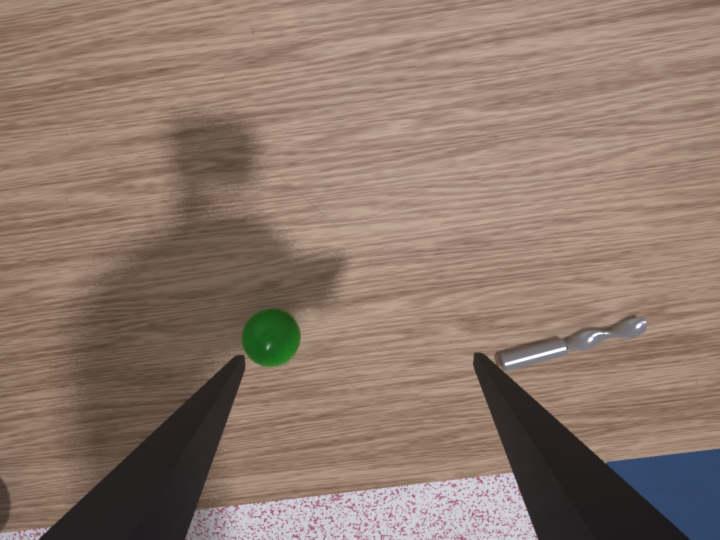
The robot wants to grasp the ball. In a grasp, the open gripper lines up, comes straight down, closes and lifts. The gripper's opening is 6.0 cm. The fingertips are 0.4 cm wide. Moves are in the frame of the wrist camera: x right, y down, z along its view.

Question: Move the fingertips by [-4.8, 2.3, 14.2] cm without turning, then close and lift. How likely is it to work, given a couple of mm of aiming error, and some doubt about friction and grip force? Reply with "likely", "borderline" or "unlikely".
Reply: borderline

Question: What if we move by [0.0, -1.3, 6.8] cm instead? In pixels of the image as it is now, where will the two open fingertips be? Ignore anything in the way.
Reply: [286, 295] and [432, 294]

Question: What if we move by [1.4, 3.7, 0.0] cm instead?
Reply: [297, 502] and [526, 500]
